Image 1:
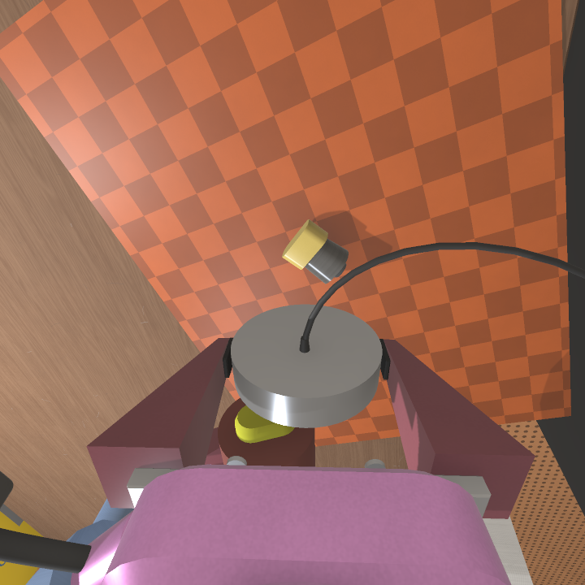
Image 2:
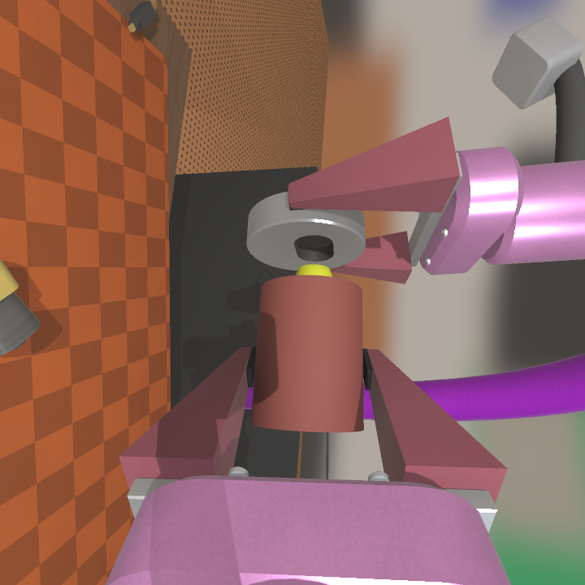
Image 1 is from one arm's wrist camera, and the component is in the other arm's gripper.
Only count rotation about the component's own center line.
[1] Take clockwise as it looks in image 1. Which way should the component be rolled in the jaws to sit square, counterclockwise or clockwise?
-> Clockwise
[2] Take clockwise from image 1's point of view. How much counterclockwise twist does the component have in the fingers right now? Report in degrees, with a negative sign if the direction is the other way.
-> 10.8
